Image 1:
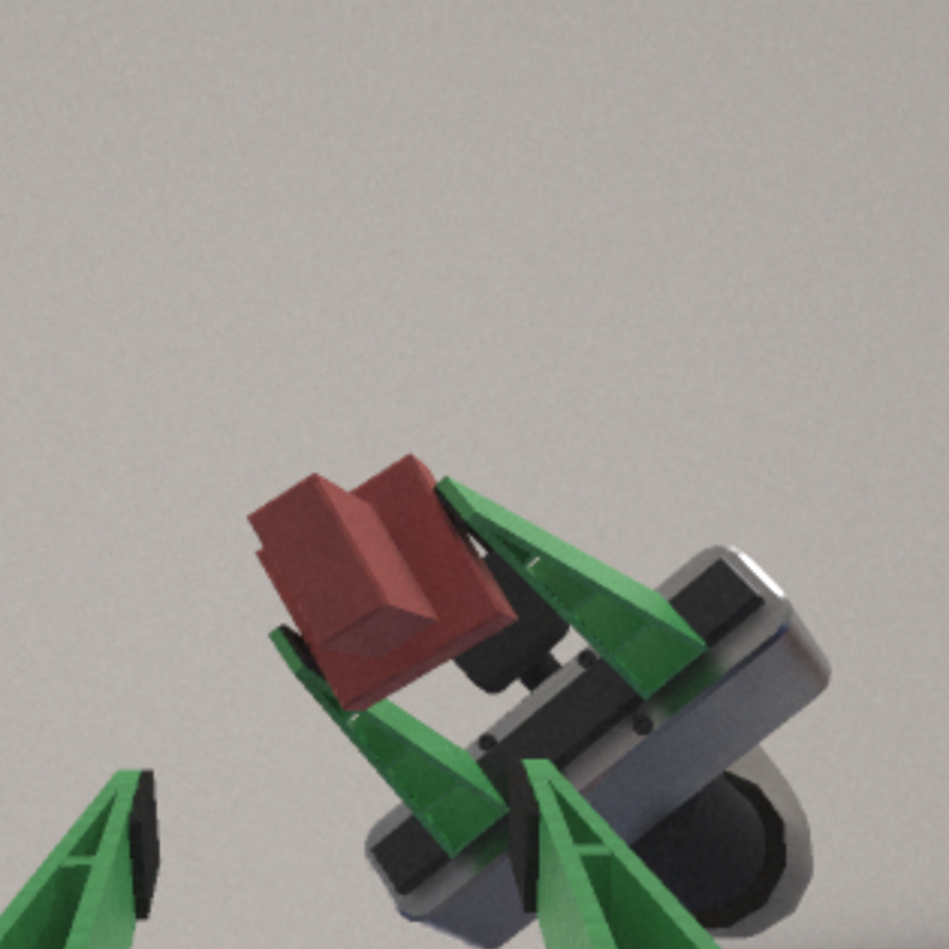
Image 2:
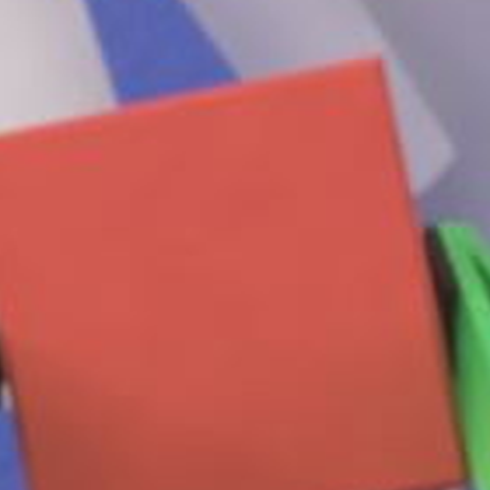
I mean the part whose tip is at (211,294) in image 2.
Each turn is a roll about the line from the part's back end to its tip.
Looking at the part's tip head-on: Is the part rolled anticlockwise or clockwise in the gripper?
clockwise

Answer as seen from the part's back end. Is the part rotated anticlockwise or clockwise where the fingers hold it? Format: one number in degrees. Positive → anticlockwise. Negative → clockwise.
10.0

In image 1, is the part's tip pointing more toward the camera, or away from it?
toward

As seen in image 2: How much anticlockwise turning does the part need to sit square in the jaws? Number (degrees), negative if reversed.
-10.0

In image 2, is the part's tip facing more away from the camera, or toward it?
away
